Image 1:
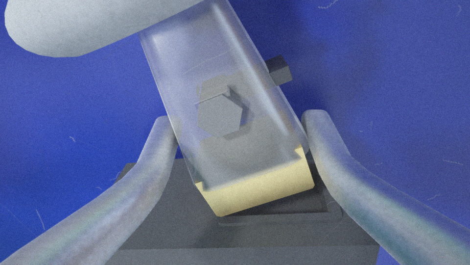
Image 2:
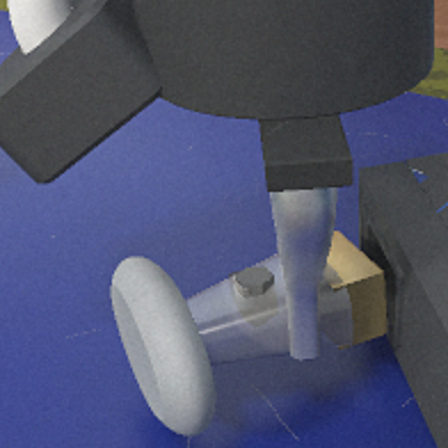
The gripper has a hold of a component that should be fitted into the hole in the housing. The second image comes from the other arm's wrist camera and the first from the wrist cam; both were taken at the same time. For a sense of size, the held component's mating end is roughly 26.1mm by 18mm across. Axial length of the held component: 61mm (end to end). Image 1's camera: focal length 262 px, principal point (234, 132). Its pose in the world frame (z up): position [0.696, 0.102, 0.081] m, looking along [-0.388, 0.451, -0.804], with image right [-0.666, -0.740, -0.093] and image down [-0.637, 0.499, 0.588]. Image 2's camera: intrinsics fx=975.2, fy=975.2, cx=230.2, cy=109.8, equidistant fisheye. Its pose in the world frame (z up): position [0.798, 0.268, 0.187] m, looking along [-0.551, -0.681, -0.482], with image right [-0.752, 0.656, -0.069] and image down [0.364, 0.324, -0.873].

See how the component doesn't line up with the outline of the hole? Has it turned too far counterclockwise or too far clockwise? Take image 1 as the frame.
counterclockwise
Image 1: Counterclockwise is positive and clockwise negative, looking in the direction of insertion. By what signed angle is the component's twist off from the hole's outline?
+9°
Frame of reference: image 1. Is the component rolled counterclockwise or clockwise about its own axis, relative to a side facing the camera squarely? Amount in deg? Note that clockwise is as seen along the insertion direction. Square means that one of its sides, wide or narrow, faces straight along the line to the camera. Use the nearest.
Clockwise, 11°
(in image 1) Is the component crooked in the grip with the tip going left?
No
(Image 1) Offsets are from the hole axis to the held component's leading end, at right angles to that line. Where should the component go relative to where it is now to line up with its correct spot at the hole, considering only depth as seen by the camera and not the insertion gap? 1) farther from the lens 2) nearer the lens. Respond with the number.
1
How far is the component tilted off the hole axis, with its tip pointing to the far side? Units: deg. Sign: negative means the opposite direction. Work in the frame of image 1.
-1
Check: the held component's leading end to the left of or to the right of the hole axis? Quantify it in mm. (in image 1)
Left, 3.8 mm
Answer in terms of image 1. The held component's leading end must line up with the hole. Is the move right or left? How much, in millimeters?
Right, 3.8 mm
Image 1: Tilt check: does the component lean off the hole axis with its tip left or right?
Right
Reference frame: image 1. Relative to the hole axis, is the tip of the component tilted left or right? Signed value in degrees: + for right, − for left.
+11
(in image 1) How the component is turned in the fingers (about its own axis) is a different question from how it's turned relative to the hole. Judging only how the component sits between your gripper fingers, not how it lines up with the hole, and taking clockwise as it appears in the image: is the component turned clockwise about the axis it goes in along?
No
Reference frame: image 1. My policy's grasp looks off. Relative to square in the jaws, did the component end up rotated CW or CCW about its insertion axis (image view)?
CCW
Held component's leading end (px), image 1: (261, 179)
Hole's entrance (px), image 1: (275, 185)
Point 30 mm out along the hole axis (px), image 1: (262, 97)
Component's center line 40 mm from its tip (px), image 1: (197, 46)
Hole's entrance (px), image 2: (378, 274)
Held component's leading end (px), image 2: (362, 279)
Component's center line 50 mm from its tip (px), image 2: (177, 338)
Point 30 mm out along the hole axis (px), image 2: (266, 295)
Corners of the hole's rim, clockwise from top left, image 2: (364, 217), (395, 278), (393, 334), (363, 272)
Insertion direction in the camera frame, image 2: [0.98, -0.14, 0.12]
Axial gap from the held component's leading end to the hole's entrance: 5.4 mm
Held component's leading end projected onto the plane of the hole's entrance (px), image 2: (382, 275)
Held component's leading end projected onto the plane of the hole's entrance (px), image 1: (263, 192)
